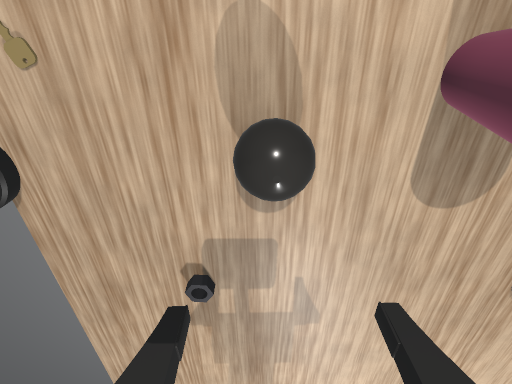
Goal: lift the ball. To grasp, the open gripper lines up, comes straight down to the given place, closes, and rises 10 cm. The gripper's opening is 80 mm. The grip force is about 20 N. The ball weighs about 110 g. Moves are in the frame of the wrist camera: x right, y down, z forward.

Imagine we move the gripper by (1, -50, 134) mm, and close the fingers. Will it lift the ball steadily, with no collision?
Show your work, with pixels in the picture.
Open fingertips: (226, 193) and (312, 191)
Their height above the table: 34 mm
Way in: clear.
The fingers overlap it by 23 mm from their tips.
They meet a corner or a slope.
That's too steep for friction to hold.
Answer: No

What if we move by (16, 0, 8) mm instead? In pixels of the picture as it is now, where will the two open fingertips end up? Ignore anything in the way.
(227, 304) and (403, 301)

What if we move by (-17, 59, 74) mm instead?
(191, 348) and (304, 346)

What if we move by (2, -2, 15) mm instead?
(201, 294) and (366, 291)

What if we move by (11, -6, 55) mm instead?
(228, 264) and (355, 261)

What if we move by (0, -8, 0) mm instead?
(189, 291) and (376, 288)

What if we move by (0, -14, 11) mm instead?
(195, 271) and (365, 268)

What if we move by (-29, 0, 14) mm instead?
(136, 298) and (302, 295)

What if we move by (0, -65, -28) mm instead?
(168, 150) and (414, 145)
